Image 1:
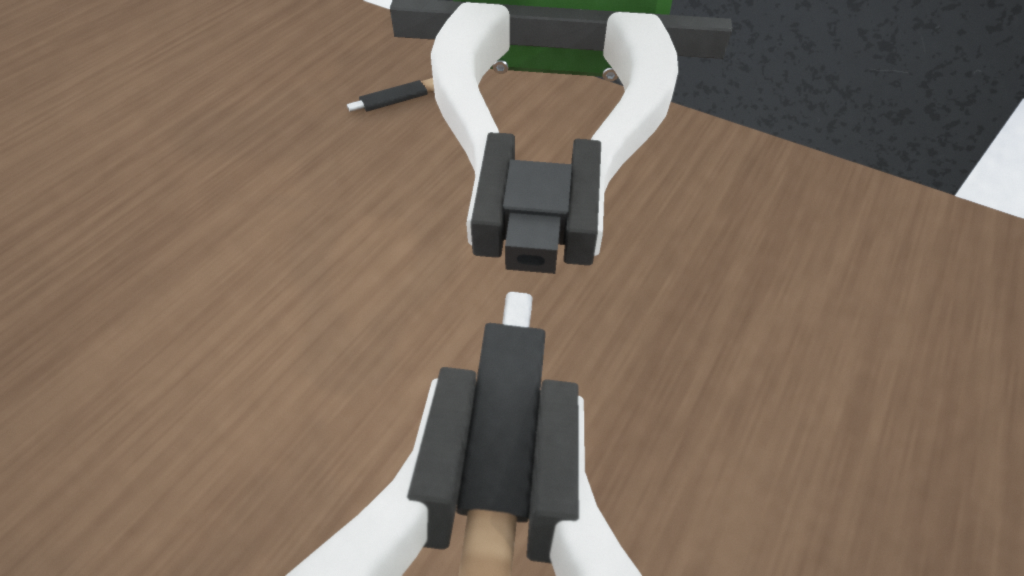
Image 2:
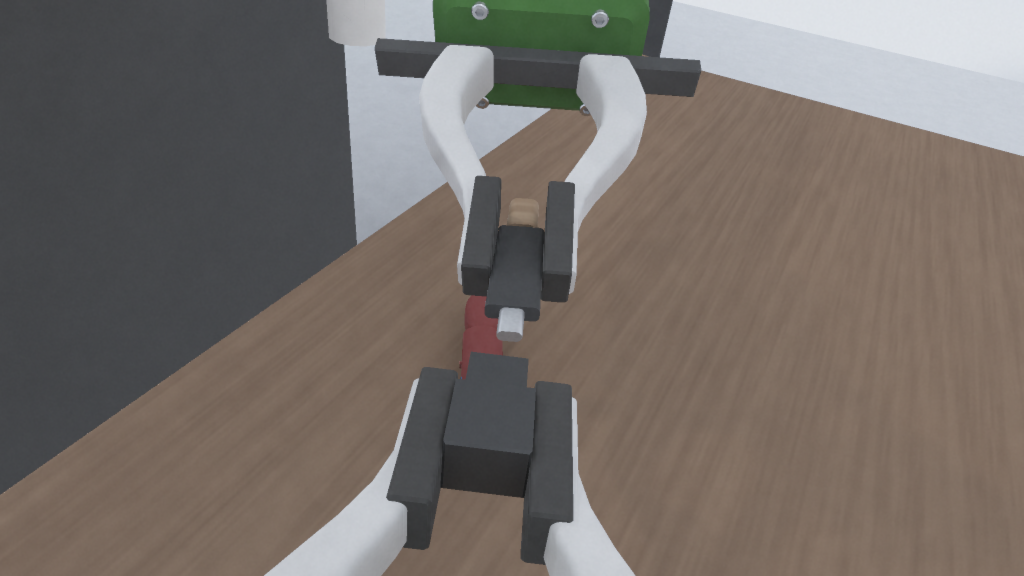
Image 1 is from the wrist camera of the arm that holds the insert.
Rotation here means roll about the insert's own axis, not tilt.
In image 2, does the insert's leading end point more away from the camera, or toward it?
Toward

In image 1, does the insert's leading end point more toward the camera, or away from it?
Away
